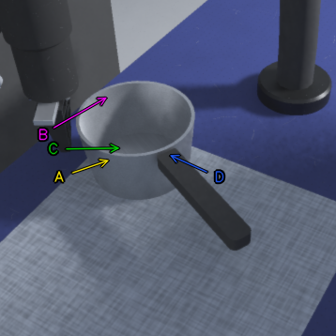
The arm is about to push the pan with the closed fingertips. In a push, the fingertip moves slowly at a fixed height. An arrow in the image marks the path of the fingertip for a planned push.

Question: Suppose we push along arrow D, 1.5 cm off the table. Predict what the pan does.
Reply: It slides, and turns counterclockwise by about 25° (seen from above).
